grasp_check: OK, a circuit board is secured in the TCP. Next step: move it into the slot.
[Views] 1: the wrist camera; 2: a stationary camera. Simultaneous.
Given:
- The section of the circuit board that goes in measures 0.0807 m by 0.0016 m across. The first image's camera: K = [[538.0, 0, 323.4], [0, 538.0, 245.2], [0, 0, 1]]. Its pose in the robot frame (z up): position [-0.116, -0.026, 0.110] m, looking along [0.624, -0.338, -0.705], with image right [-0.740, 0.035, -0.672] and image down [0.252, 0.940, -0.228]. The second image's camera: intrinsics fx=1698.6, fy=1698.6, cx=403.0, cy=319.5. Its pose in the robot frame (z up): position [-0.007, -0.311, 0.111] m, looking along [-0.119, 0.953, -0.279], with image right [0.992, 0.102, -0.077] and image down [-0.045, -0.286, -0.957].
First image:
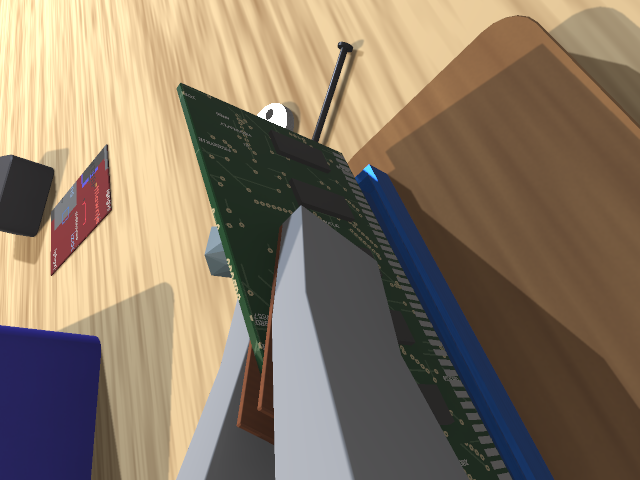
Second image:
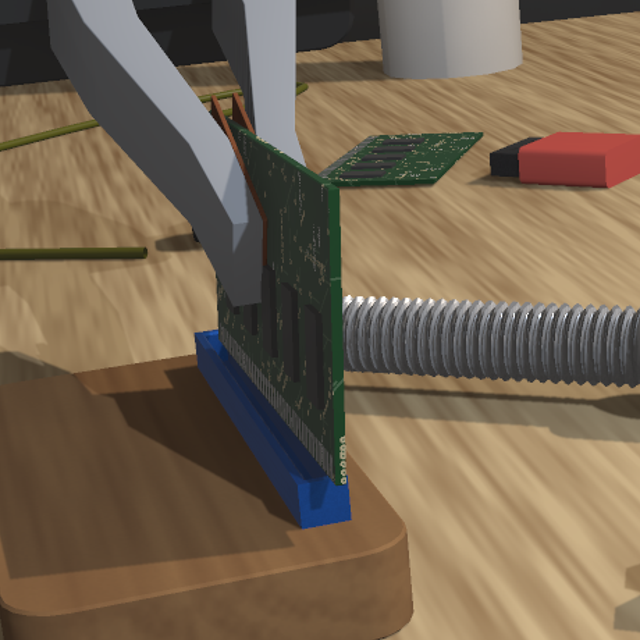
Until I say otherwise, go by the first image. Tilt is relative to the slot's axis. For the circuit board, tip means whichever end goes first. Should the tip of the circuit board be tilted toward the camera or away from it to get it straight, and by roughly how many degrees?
Away from the camera, 3°
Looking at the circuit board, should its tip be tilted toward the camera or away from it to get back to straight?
away
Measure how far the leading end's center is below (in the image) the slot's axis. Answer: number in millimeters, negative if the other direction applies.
-6.8
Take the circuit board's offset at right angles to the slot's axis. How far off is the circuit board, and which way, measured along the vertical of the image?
6.8 mm toward the top
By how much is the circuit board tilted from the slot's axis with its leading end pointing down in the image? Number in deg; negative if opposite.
-3
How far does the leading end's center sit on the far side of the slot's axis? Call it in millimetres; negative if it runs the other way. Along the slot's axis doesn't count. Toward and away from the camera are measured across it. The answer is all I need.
7.2
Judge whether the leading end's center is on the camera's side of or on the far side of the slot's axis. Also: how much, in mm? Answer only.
7.2 mm to the far side
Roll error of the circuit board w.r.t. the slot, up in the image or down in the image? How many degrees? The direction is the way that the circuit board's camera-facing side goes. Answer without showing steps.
1° up
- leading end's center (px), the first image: x=412, y=294
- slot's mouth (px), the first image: x=439, y=338
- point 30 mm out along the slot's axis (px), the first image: x=332, y=315
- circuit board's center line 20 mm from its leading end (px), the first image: x=340, y=279
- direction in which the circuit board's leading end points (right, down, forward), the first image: [0.72, 0.19, 0.67]
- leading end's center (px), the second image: x=274, y=403
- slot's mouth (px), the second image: x=260, y=394
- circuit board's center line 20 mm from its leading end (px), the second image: x=269, y=284
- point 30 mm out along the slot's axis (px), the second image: x=241, y=221
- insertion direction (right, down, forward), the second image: [0.08, 0.96, 0.28]
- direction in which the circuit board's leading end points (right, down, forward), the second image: [0.01, 0.97, 0.26]
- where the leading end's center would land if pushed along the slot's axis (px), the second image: x=274, y=411
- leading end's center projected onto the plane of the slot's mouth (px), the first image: x=416, y=295
